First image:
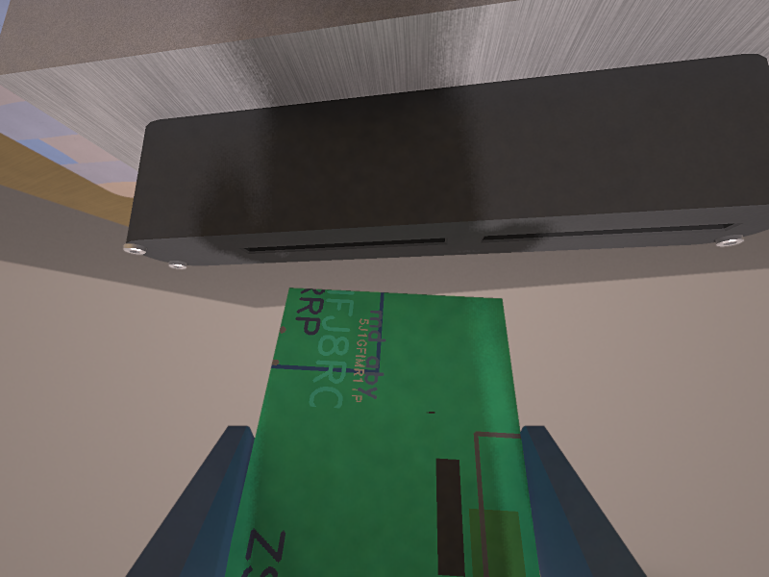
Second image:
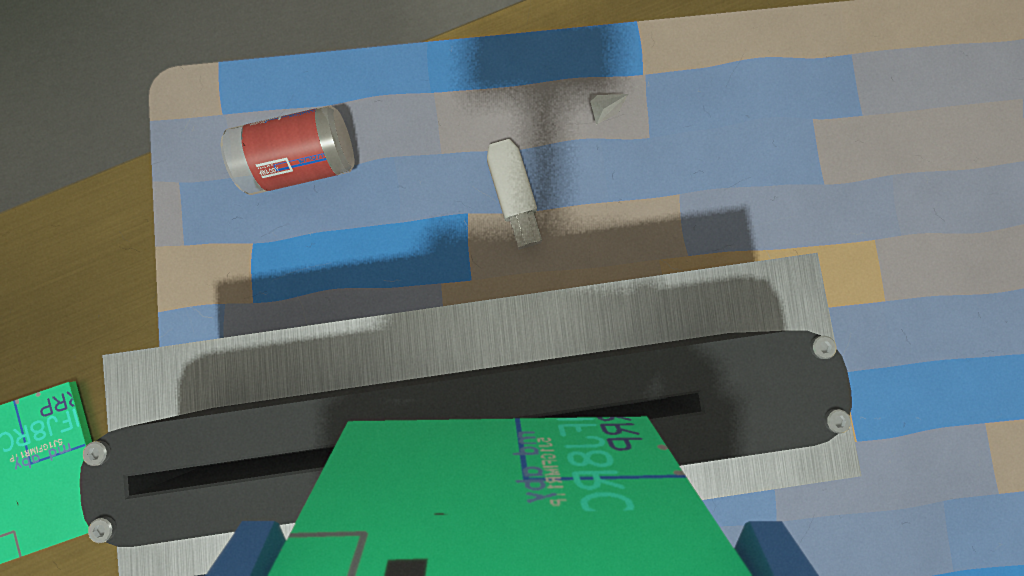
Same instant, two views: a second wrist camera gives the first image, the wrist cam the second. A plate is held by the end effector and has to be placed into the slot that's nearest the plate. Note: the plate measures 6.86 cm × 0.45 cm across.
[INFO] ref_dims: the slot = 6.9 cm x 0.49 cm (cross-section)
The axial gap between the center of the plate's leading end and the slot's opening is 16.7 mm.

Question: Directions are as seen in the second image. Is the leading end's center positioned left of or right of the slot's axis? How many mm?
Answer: left, 18.0 mm
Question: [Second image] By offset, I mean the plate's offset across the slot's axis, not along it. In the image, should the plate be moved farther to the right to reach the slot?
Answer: Yes
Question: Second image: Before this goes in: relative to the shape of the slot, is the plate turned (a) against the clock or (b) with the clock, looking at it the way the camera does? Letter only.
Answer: b
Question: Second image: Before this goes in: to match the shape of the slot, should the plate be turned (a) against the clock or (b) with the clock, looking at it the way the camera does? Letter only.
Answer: a
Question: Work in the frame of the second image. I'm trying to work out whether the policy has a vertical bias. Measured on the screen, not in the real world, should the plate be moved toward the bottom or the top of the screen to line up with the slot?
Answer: Bottom
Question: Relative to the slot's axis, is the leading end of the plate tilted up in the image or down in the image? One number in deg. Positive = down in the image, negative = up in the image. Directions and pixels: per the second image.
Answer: -18
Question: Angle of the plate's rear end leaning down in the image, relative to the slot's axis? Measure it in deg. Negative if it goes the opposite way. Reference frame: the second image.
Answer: 18
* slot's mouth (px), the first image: (341, 246)
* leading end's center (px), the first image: (394, 295)
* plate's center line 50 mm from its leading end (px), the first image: (387, 469)
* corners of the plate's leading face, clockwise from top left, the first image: (289, 287), (502, 298), (498, 304), (292, 293)
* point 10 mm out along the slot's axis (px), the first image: (340, 275)
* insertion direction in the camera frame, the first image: [0.00, -0.98, 0.21]
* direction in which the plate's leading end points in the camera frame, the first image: [0.05, -0.87, 0.49]
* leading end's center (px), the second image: (499, 427)
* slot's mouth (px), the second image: (570, 421)
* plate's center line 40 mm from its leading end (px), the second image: (507, 539)
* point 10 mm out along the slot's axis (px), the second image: (574, 427)
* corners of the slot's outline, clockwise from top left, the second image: (437, 431), (699, 392), (702, 411), (439, 450)
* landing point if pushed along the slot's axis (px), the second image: (500, 418)
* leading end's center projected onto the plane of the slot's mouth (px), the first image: (394, 247)
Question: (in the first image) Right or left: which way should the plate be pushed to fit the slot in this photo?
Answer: It should be pushed to the left.
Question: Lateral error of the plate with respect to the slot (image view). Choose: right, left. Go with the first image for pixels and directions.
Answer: Right
